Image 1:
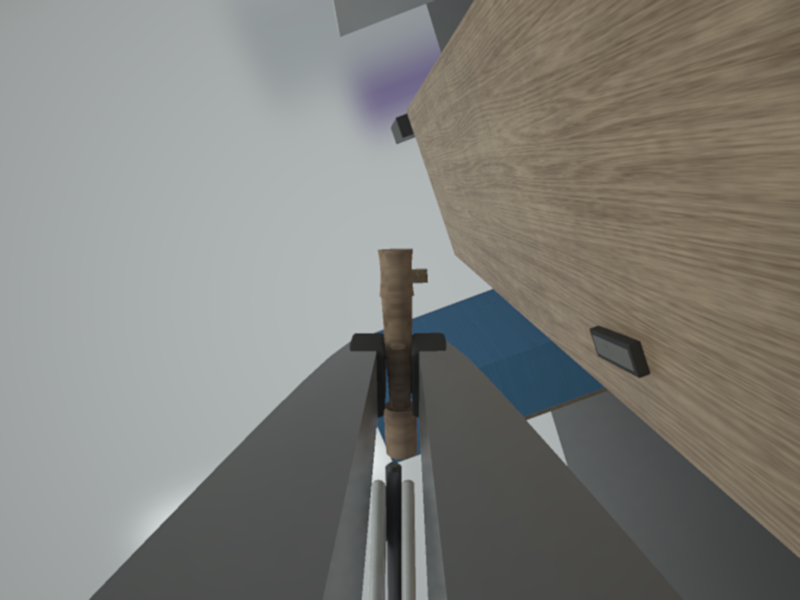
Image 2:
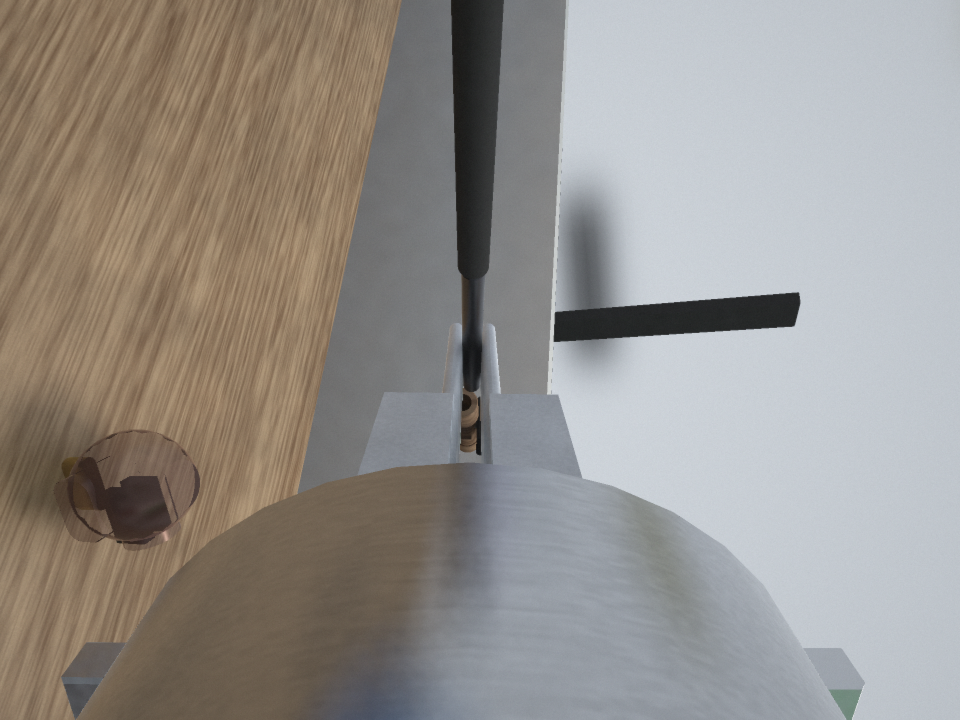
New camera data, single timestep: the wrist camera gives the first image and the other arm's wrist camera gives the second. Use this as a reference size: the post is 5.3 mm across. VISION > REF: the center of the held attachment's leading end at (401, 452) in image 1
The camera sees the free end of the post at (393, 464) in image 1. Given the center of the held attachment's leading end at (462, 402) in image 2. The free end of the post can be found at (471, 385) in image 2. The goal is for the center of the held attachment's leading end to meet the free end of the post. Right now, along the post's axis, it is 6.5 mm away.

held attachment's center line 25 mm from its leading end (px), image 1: (399, 372)
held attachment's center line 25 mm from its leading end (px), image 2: (465, 420)
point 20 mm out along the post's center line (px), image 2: (471, 408)
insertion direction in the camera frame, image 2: [0.02, -0.43, -0.90]
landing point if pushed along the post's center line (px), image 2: (462, 394)
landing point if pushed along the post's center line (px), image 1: (401, 470)
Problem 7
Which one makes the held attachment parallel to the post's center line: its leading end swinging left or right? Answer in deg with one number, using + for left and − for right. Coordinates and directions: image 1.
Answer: 1
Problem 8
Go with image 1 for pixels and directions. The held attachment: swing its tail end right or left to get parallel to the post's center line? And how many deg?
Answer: 1° right
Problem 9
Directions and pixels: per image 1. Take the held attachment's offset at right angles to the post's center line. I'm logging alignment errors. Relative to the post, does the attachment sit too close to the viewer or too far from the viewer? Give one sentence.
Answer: It sits too close to the viewer.
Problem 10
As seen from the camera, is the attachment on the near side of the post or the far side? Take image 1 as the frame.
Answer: near
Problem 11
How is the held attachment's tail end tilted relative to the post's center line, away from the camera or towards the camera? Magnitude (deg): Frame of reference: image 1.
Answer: 7° away
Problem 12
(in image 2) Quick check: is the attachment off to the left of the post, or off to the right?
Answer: It's off to the left.
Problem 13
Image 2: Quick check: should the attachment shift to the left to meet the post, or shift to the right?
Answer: It should shift to the right.
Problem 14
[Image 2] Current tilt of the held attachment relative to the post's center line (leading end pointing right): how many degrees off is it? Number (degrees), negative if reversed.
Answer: -1
